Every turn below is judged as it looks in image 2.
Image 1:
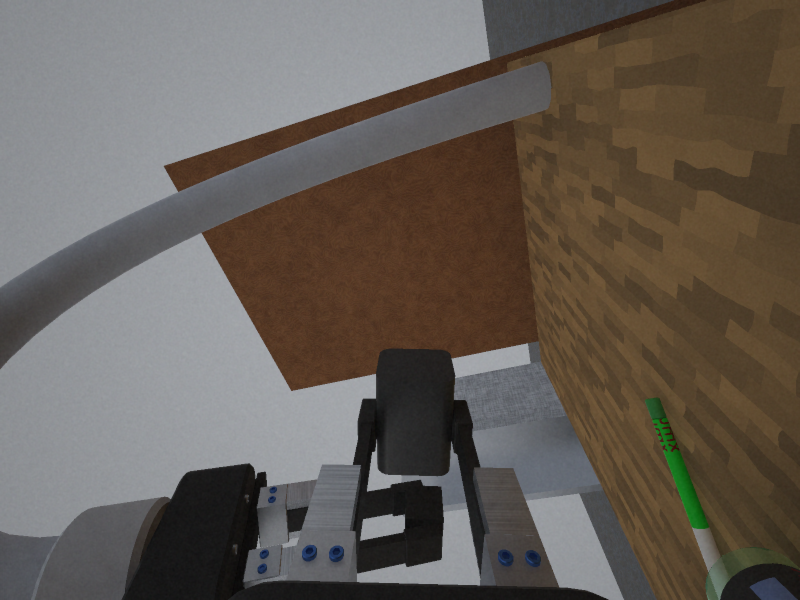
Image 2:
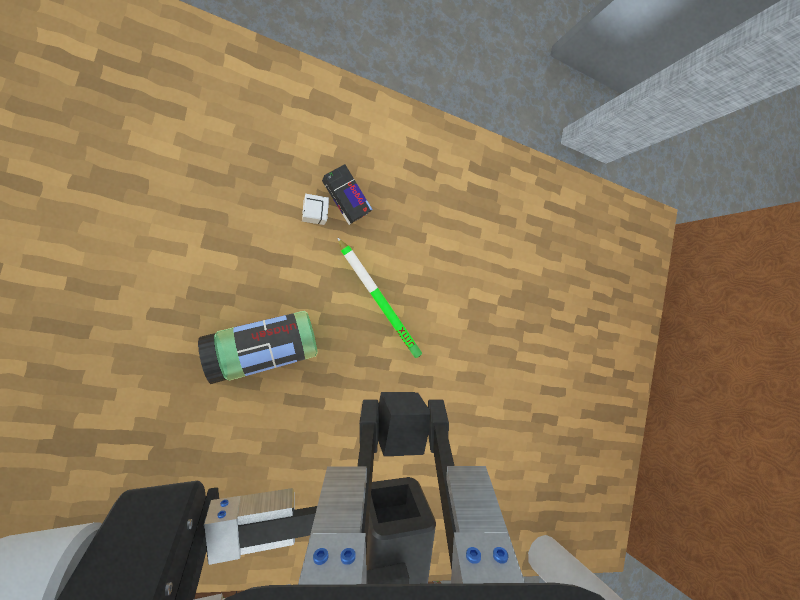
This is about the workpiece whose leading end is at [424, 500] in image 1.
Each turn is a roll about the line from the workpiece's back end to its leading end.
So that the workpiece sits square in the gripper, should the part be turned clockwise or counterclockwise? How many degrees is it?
16° clockwise
